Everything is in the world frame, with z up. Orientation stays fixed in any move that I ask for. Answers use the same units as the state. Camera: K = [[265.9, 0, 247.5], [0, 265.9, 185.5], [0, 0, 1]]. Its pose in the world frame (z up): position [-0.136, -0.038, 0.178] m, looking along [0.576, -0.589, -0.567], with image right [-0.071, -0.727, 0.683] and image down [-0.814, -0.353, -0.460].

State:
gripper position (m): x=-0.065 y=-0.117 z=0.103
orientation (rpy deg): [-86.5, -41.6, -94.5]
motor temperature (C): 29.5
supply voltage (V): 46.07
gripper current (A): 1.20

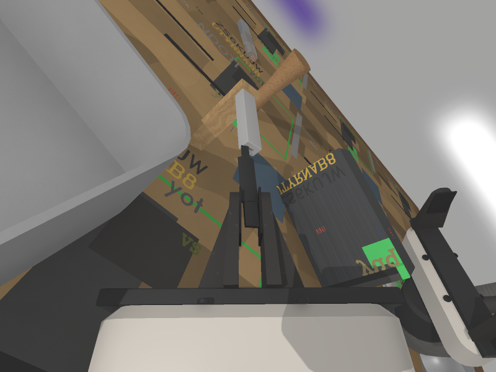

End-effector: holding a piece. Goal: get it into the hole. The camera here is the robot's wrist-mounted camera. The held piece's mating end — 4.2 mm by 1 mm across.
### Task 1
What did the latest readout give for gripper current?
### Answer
1.20 A
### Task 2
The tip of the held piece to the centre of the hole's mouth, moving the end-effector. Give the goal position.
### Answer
x=-0.065 y=-0.121 z=0.103
